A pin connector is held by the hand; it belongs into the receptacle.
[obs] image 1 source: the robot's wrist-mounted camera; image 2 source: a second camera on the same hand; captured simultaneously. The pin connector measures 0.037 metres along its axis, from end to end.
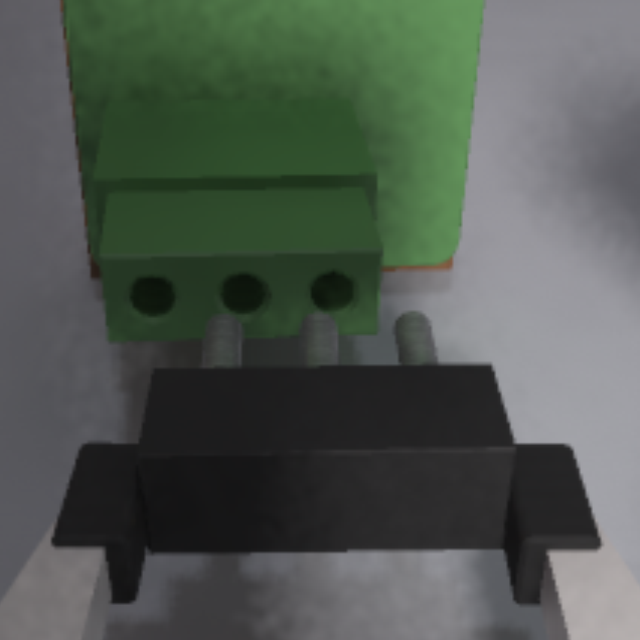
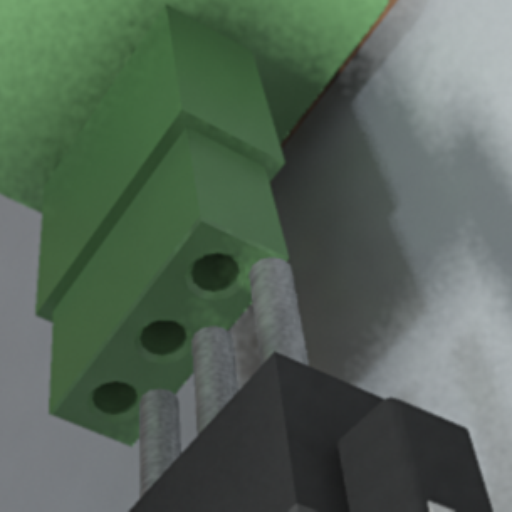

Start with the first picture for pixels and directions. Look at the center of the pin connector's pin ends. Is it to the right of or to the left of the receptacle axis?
right
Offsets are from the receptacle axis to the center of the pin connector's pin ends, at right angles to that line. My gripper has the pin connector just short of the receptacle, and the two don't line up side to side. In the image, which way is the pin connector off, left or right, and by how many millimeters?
Right, 9 mm
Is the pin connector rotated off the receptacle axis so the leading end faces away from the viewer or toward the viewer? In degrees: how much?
away, 1°
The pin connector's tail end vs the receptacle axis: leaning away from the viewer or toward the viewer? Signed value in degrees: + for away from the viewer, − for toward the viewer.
-1
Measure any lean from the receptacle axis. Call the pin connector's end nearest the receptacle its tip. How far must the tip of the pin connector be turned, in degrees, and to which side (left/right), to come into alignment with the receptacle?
4 degrees, left
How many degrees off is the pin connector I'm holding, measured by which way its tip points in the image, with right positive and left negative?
4°
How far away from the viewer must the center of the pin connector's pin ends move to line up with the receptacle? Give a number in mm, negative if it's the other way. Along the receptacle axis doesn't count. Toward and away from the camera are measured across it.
-1
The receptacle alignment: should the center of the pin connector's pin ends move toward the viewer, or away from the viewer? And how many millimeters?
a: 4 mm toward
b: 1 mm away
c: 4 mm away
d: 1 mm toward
d
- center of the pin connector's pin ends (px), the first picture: [318, 328]
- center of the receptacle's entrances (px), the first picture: [243, 297]
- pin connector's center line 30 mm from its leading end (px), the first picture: [324, 466]
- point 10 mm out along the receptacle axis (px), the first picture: [246, 334]
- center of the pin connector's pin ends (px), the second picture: [212, 341]
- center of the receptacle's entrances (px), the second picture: [163, 341]
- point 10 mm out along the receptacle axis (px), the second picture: [168, 399]
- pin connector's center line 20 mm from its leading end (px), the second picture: [223, 486]
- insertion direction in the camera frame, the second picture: [-0.05, -0.50, 0.86]
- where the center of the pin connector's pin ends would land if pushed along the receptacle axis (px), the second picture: [205, 292]
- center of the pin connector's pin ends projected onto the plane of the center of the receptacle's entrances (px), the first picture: [312, 297]
